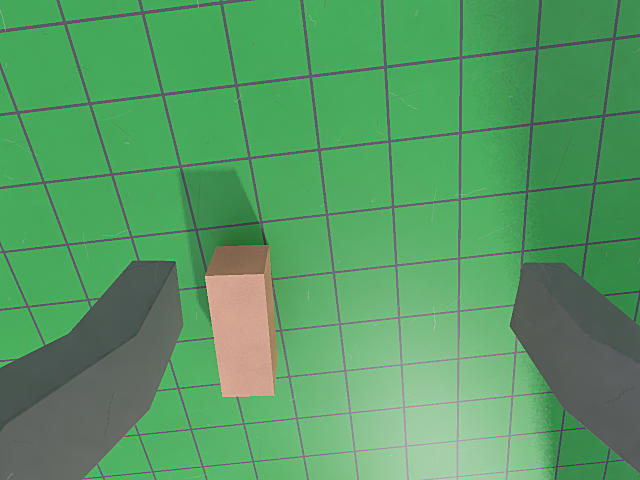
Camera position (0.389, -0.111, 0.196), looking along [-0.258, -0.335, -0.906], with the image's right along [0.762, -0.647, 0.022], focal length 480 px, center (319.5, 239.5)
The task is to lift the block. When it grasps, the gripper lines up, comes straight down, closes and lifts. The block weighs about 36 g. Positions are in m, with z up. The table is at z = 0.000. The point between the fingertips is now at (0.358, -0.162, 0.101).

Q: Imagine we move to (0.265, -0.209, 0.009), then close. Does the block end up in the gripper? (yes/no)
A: yes

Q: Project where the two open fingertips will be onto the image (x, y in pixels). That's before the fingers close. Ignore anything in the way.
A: (165, 366) and (326, 366)
